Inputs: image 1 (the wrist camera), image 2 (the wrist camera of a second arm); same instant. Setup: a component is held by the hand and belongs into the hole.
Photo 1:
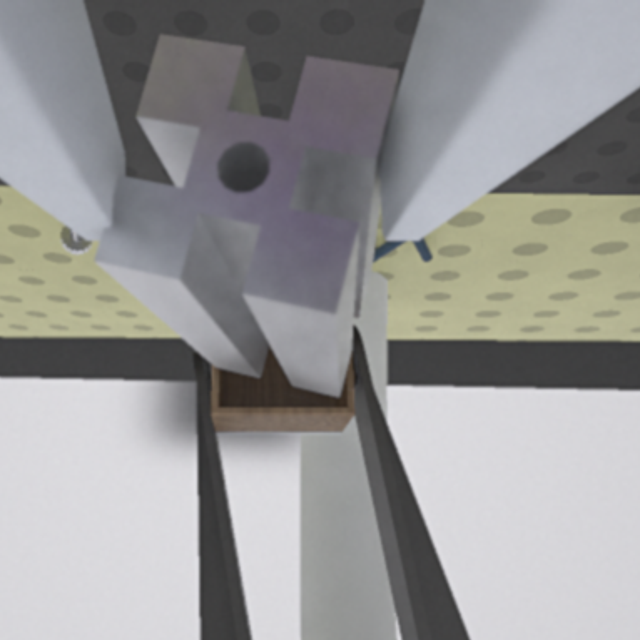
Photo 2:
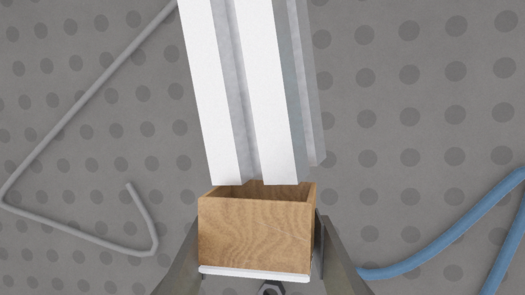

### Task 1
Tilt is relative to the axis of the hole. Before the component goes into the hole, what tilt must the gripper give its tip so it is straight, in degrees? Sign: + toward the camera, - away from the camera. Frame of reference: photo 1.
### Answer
+9°
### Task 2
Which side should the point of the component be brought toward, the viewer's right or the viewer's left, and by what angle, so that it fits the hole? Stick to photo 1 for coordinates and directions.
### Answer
The viewer's left, 7°
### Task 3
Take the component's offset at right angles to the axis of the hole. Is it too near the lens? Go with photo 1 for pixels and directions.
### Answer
No
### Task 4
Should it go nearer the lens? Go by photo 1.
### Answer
Yes
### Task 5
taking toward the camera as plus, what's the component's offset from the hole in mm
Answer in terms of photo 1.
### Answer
-4.7 mm
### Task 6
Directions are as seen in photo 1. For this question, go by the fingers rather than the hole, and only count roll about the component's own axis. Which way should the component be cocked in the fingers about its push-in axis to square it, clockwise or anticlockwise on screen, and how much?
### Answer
anticlockwise, 15°
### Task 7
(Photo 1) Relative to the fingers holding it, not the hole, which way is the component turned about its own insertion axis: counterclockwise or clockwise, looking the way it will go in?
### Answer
Clockwise
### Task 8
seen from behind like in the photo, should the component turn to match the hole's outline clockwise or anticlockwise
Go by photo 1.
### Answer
anticlockwise
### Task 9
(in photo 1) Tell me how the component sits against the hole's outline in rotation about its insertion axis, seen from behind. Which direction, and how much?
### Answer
Clockwise, 16 degrees
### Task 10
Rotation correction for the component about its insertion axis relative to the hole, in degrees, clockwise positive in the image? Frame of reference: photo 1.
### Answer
-16
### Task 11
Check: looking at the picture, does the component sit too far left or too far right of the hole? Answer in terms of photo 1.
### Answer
Too far right
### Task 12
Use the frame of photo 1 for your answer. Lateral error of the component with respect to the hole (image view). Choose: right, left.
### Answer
Right
